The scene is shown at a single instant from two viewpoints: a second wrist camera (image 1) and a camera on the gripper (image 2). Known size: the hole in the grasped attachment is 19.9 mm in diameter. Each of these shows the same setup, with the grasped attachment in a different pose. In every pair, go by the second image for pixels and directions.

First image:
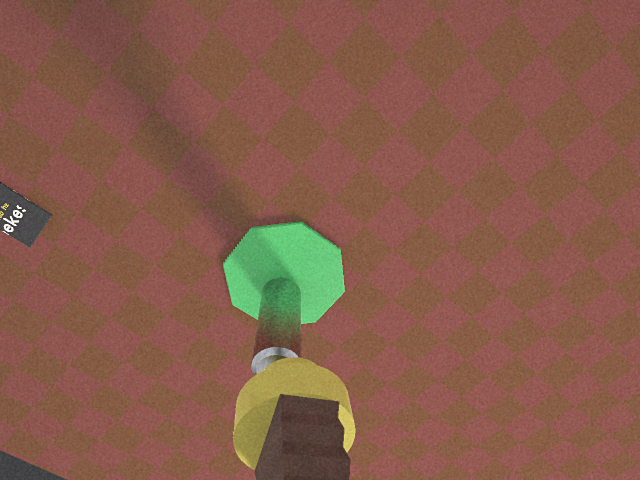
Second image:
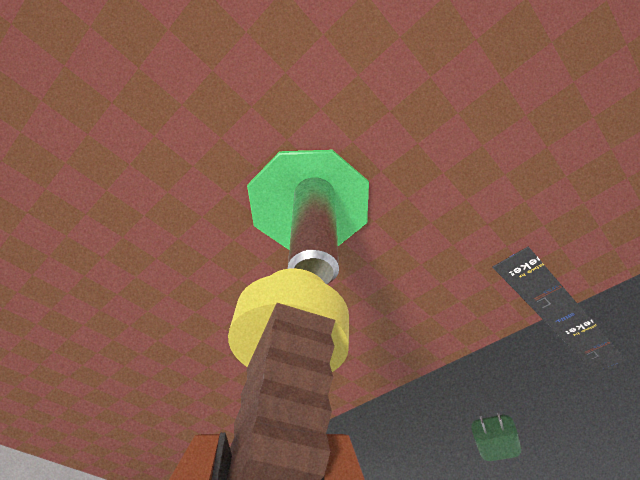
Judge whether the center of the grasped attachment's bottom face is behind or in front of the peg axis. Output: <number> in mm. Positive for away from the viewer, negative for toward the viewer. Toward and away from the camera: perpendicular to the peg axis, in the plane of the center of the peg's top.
2

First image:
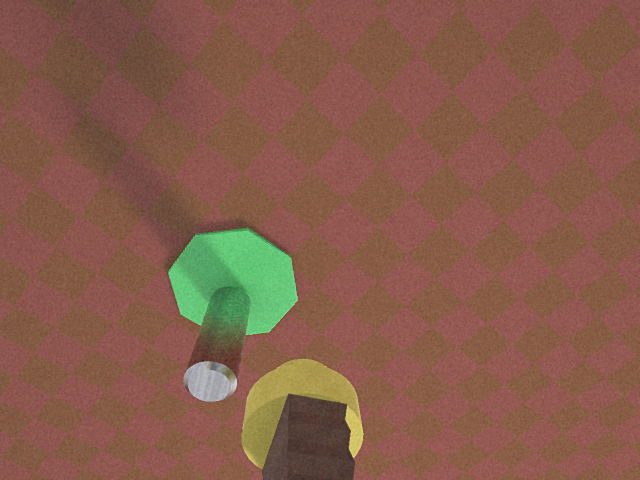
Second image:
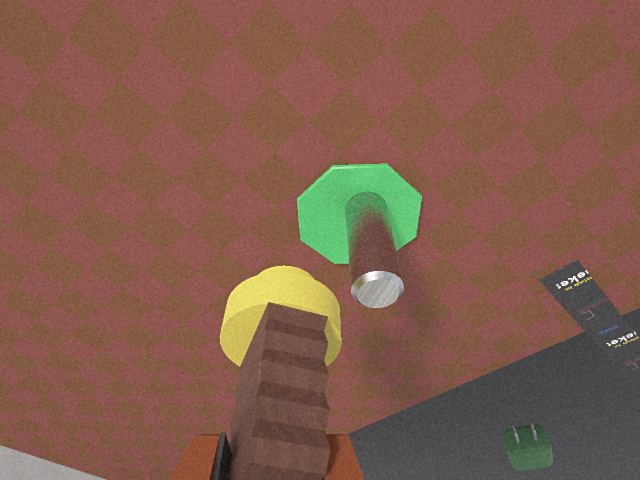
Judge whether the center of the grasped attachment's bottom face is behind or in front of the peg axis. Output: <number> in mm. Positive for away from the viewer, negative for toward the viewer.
-4
